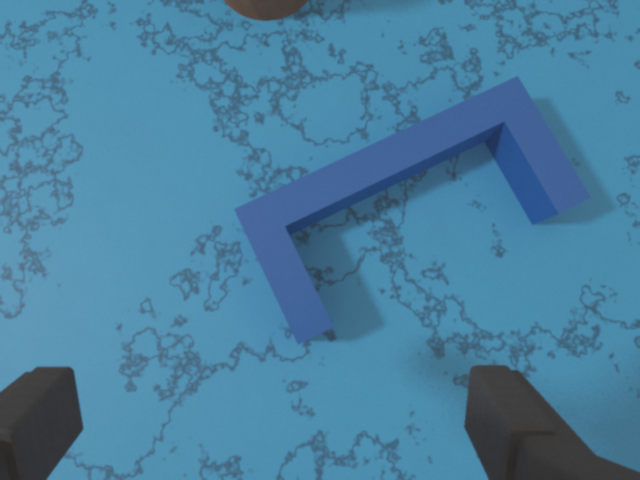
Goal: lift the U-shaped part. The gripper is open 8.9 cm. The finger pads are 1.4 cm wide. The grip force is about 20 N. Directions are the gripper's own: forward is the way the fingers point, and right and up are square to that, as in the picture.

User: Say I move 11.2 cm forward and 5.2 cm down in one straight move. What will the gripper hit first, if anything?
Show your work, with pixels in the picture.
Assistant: Path of the gripper's tip: [273, 398] to [297, 352]
Height above the table: 10.4 cm to -2.0 cm
After 10.1 cm, a finger hits the table at [409, 372].
Answer: The table

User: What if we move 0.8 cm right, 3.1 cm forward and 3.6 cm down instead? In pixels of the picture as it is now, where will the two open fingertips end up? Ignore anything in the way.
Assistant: [170, 437] and [449, 436]
